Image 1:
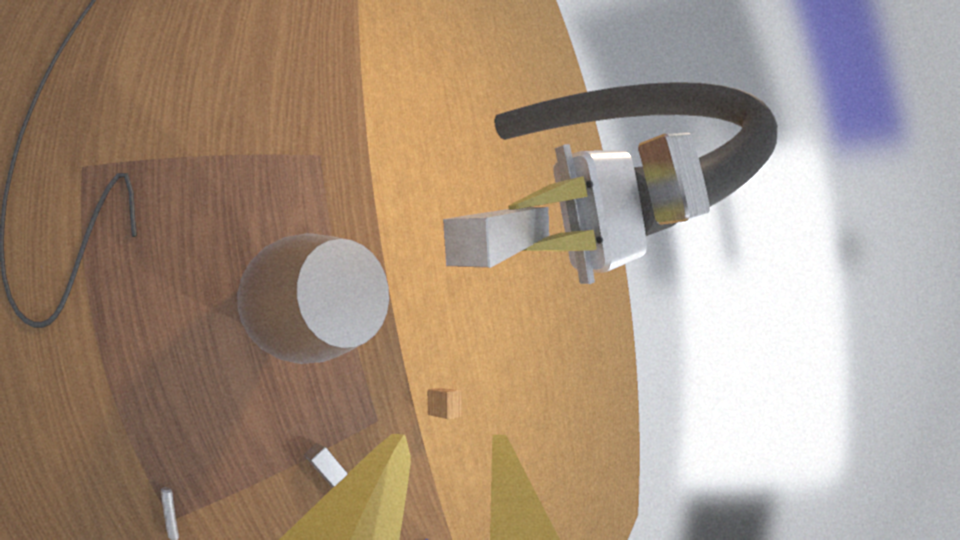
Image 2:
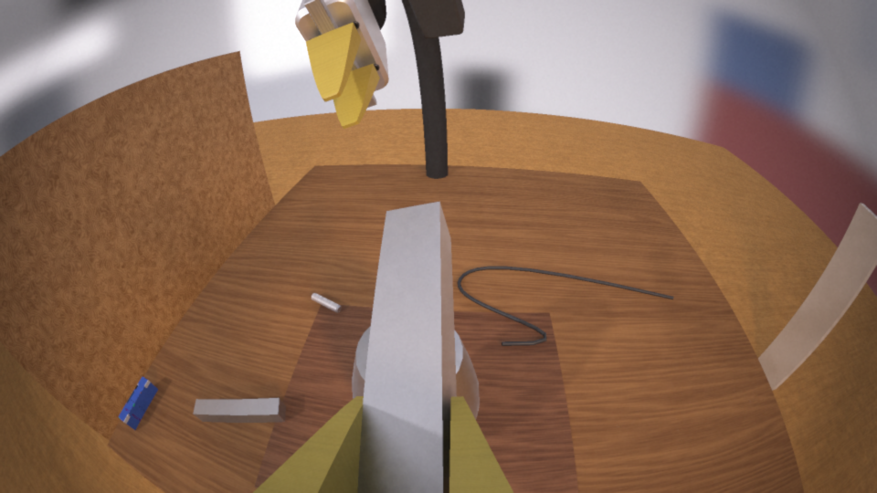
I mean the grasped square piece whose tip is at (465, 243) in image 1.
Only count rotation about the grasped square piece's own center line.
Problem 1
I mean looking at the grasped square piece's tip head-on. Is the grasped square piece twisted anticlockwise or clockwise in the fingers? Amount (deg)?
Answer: 9° clockwise
